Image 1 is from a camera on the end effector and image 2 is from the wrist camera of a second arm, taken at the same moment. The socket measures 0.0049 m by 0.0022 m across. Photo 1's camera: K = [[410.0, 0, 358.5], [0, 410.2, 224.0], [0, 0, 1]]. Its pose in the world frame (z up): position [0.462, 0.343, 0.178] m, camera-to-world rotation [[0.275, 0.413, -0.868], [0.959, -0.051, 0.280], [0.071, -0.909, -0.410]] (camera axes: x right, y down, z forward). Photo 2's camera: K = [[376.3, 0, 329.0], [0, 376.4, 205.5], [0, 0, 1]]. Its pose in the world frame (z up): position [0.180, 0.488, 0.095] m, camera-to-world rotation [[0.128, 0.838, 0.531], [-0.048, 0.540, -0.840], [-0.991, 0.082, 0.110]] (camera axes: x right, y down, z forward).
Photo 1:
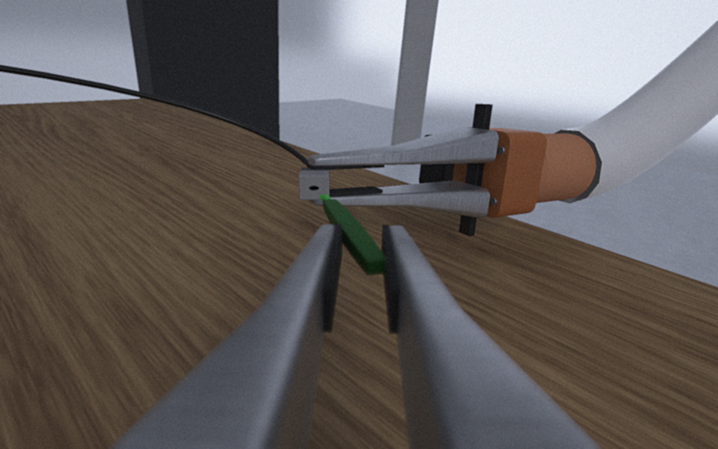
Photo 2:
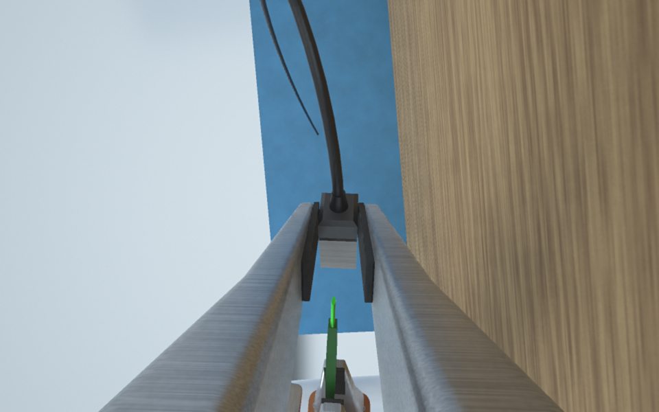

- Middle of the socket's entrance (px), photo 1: (314, 188)
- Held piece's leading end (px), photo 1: (323, 196)
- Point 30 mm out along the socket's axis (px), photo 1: (311, 203)
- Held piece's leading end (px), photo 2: (333, 300)
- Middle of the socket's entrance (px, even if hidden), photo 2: (339, 251)
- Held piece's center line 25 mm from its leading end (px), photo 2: (332, 338)
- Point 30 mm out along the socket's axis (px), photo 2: (339, 295)
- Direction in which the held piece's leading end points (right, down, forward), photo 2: [0.02, -0.82, -0.58]
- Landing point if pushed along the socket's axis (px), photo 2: (332, 263)
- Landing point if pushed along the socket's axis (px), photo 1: (324, 183)
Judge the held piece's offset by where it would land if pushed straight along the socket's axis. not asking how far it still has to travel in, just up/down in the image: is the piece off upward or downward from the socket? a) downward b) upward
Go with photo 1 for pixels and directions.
b
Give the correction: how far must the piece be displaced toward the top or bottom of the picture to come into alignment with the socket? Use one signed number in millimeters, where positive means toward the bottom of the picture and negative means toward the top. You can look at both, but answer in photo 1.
+2 mm
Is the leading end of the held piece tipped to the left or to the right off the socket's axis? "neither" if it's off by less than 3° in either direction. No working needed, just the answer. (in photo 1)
Left
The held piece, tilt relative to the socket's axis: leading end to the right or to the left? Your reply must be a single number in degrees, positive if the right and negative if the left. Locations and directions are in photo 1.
-10
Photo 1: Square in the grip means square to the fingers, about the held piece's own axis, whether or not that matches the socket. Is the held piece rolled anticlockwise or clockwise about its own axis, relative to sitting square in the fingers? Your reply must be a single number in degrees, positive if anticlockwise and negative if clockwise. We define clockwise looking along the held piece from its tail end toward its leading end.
0
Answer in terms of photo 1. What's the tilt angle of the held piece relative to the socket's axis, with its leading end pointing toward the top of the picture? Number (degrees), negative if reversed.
-2
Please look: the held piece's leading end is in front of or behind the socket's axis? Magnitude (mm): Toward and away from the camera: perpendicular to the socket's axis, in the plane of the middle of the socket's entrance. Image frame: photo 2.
In front, 5 mm
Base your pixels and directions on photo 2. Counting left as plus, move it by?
-3 mm
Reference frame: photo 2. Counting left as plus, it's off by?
3 mm
